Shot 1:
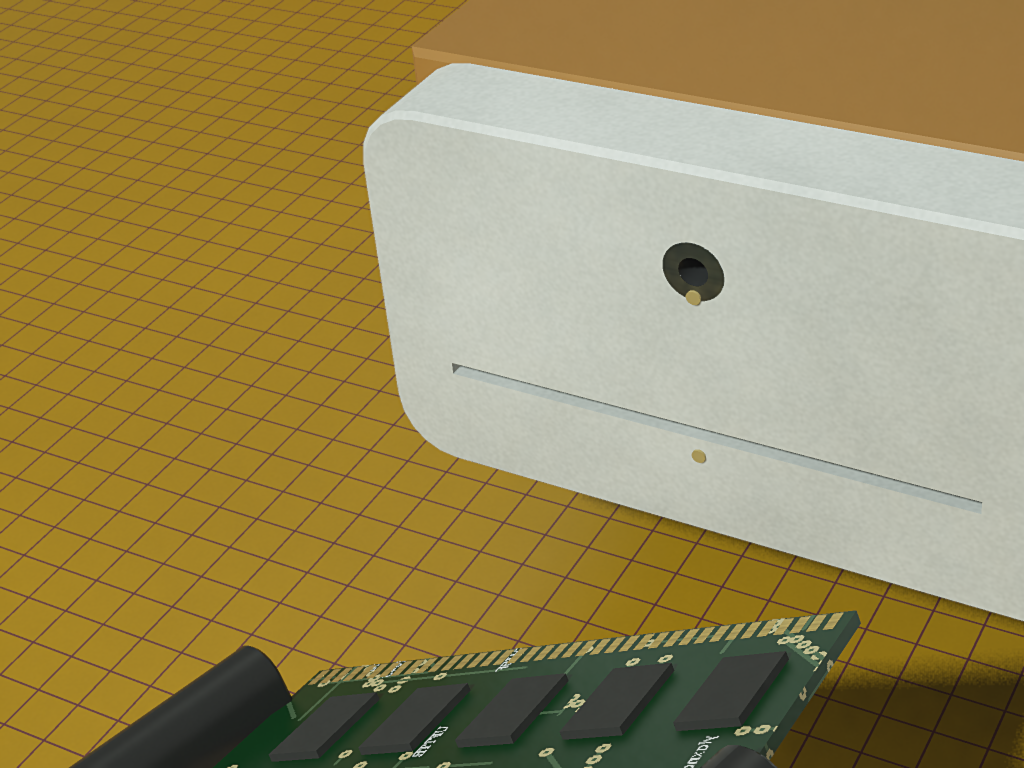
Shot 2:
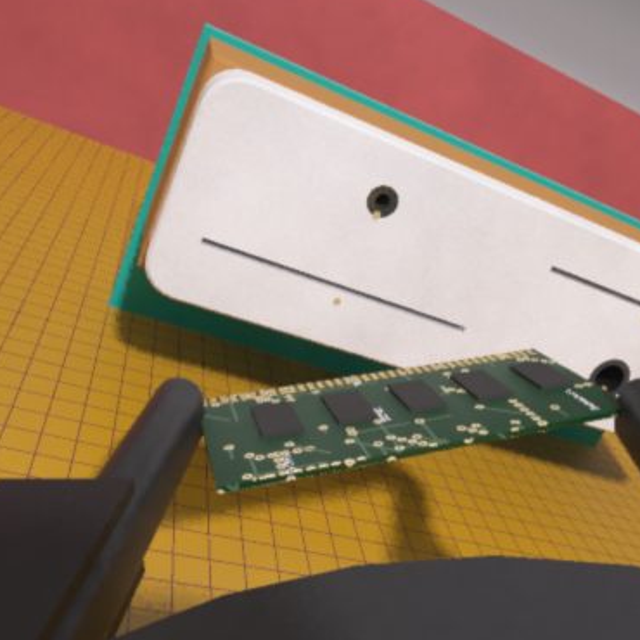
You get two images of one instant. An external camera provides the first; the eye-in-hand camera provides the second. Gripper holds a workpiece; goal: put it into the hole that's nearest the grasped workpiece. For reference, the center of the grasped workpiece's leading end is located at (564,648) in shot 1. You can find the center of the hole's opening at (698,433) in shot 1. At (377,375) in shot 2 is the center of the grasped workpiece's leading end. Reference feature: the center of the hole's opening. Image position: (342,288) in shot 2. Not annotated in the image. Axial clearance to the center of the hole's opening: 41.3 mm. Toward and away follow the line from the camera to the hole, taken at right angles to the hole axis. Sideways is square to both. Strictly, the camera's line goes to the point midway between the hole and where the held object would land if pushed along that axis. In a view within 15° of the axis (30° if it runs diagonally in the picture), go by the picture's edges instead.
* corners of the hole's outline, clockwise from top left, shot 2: (207,239), (462,325), (459,331), (205,246)
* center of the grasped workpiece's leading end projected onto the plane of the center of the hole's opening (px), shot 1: (708,451)
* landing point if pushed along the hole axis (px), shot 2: (343,298)
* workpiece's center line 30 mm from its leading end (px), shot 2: (430,431)
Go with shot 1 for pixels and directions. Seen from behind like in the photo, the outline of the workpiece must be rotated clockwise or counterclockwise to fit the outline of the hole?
clockwise
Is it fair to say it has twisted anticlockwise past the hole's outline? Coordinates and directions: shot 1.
Yes
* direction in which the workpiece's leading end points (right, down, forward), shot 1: [0.48, -0.38, 0.79]
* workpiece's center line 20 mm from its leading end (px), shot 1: (482,737)
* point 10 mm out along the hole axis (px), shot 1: (666,476)
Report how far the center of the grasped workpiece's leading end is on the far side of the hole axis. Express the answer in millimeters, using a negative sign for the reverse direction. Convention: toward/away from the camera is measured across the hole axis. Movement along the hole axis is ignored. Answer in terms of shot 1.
1.6
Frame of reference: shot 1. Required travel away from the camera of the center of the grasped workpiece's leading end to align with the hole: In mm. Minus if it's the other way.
-1.6
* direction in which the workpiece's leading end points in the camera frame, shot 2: [-0.32, -0.25, 0.91]
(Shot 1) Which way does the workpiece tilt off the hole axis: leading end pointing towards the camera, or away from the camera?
away
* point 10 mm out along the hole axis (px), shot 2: (349,304)
